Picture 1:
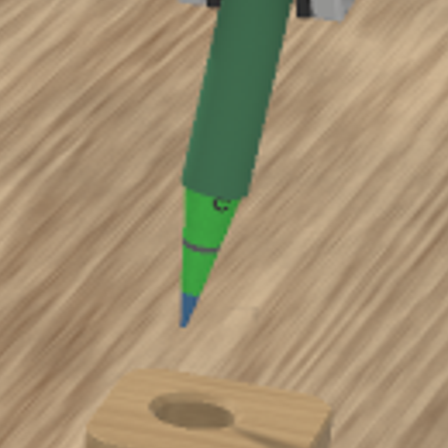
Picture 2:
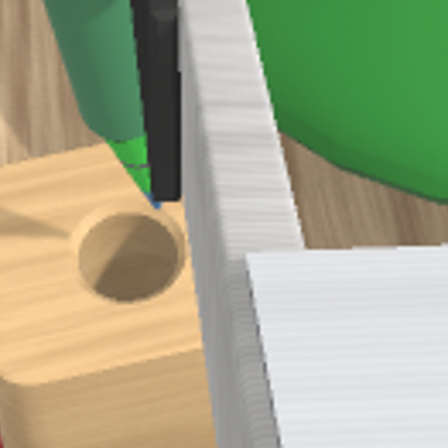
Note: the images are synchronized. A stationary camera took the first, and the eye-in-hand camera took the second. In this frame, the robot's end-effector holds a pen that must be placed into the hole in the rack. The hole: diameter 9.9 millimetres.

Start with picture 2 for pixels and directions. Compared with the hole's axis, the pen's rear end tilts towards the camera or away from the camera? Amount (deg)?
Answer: Towards, 4 deg
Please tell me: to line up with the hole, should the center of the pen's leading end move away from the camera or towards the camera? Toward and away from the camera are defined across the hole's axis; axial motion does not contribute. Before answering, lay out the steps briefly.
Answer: Picture 2: leading end at [157, 205], hole at [127, 250]
Picture 1: leading end at [183, 326], hole at [196, 410]
Let g be the gap along the axis, d the offset away from picture 2's camera, and s the offset to the right in picture 2
s ≈ 3.4 mm
In picture 2 it looks 3.7 mm out along the axis: 0.55 g + 0.83 d - 0.01 s = 3.7
In picture 1 it looks 10.2 mm out along the axis: 0.92 g - 0.37 d + 0.12 s = 10.2
Solving: g = 9.8 mm, d = -2.0 mm
So: Away
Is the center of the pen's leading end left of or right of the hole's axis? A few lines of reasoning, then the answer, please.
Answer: Leading end at [157, 205], hole at [127, 250]
Gap along the axis ≈ 9.8 mm
Pushed straight in, it lands at [163, 264]
Its miss has a component of 35.0 px right
Scale that way ≈ 10.24 px/mm
Offset = 35.0 / 10.24 = 3.4 mm
So: Right
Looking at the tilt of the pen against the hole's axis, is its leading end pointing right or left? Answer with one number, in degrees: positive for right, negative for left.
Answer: 5
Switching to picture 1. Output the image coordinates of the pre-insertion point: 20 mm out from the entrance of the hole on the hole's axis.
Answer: [211, 259]
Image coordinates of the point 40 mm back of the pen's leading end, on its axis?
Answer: [253, 15]
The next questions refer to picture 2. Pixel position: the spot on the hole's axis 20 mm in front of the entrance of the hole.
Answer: [110, 125]
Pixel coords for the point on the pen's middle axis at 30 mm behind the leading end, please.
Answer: [102, 19]
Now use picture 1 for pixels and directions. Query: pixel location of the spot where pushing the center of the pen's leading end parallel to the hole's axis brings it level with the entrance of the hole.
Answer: [176, 398]
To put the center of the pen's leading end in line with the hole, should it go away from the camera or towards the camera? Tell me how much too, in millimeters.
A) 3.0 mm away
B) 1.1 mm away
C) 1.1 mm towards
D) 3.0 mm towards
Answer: D
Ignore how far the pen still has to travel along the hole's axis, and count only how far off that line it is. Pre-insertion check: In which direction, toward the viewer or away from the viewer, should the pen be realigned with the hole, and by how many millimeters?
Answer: Toward the viewer, 3.0 mm
